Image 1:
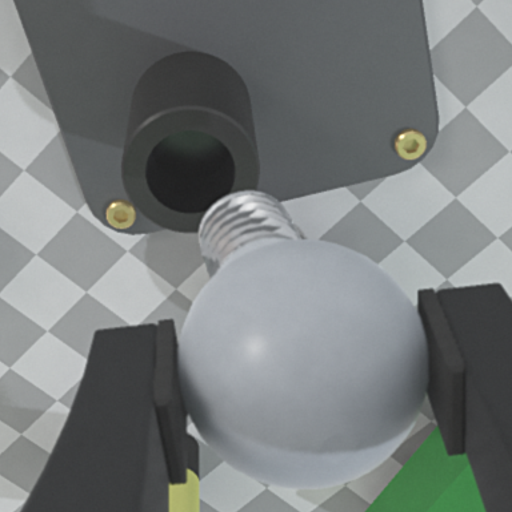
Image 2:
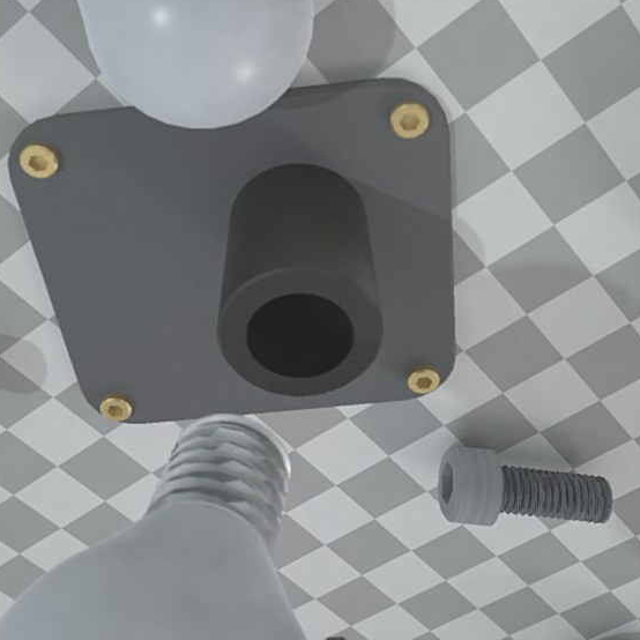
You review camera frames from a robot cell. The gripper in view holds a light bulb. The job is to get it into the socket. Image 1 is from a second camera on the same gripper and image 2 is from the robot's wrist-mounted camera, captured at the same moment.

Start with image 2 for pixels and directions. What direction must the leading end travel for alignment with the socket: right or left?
right
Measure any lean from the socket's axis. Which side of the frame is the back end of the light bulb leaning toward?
Left
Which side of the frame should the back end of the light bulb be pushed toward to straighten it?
Right
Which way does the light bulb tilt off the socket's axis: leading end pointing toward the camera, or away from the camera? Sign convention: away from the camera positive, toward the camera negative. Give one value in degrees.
4
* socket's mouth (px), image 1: [190, 173]
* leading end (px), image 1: [243, 230]
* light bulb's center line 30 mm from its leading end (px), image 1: [309, 382]
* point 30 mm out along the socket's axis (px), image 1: [189, 279]
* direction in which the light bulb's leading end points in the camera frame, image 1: [-0.18, -0.56, 0.81]
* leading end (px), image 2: [233, 458]
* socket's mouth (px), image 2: [299, 337]
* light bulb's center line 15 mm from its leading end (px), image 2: [191, 585]
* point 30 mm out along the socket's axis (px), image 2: [303, 560]
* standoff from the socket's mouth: 18.8 mm
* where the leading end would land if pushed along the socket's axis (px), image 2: [243, 334]
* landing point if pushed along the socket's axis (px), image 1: [237, 169]
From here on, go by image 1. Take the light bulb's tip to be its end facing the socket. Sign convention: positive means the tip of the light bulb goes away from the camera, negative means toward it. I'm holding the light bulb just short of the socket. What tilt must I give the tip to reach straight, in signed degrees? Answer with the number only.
4
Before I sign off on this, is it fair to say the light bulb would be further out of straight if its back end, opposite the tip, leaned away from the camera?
Yes
